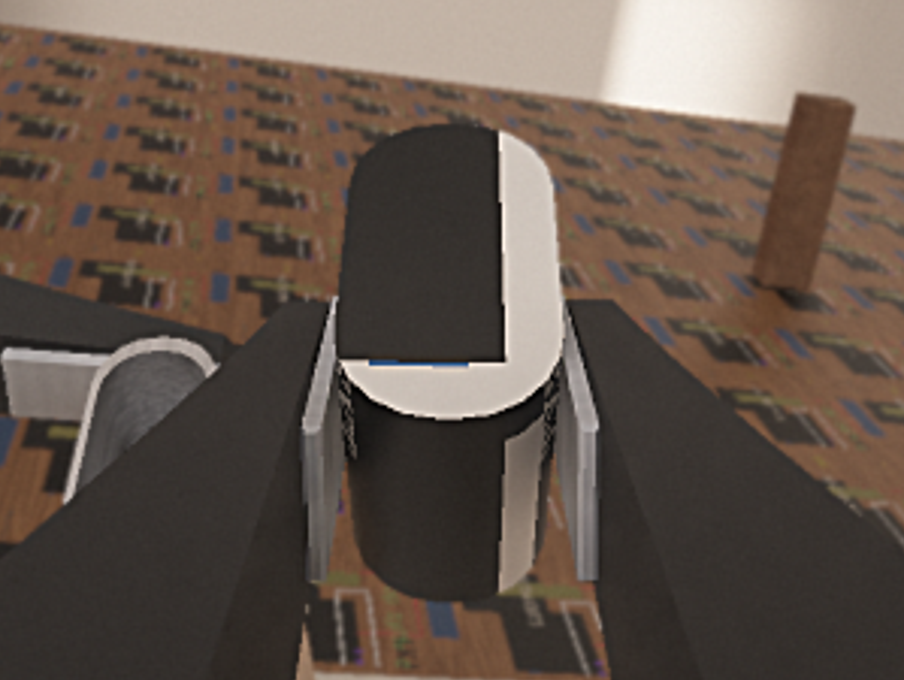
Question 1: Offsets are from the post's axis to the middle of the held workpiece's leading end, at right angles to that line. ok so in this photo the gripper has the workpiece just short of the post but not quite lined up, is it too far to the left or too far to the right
too far to the right
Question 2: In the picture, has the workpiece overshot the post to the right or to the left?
It has overshot to the right.
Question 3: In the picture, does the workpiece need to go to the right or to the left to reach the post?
It needs to go to the left.
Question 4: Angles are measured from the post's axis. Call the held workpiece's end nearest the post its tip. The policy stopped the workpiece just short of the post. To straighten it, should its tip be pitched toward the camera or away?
Its tip should be pitched away from the camera.
